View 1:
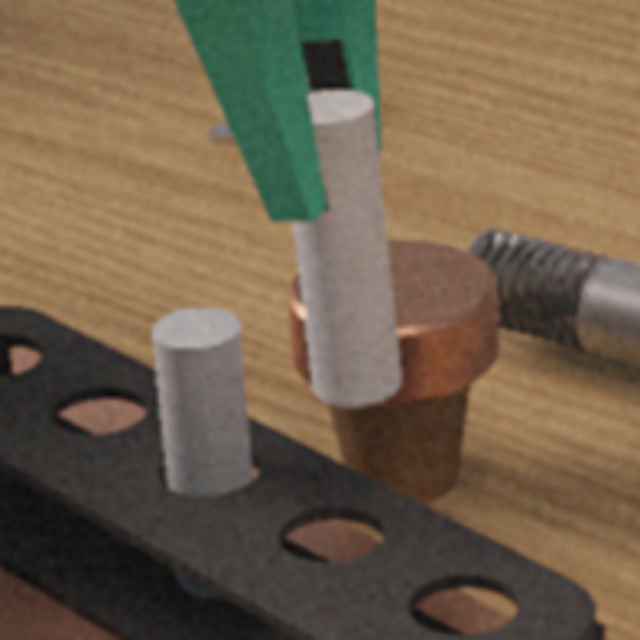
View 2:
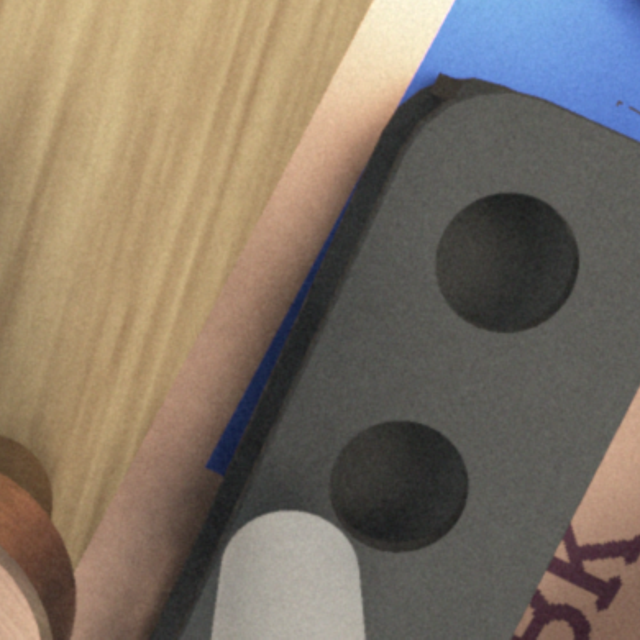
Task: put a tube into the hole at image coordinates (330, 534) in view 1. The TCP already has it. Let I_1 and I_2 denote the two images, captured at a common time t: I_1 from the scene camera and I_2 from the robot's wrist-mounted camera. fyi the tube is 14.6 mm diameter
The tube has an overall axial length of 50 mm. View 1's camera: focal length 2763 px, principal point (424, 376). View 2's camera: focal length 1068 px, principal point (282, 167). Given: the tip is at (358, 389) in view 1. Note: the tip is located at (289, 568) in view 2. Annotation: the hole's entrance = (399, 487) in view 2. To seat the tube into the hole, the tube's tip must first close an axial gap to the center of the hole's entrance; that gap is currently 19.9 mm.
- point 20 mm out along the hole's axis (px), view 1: (323, 428)
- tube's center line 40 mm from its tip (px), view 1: (333, 165)
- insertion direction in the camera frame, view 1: [0.04, 0.88, 0.48]
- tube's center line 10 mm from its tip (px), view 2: (288, 627)
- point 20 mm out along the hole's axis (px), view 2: (419, 570)
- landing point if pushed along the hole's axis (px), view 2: (288, 486)
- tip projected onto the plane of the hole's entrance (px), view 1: (364, 493)
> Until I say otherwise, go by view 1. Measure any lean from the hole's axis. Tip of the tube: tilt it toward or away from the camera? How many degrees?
Away, 2°
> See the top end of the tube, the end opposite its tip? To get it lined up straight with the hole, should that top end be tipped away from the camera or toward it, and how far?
Toward the camera, 2 degrees.
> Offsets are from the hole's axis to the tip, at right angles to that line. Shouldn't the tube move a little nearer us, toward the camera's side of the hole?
Yes
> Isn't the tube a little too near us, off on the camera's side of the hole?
No
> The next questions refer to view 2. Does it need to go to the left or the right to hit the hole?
right
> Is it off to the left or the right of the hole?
left
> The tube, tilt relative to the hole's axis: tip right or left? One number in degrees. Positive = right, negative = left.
2
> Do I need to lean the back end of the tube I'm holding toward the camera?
Yes.
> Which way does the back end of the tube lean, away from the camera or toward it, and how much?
Away from the camera, 3 degrees.
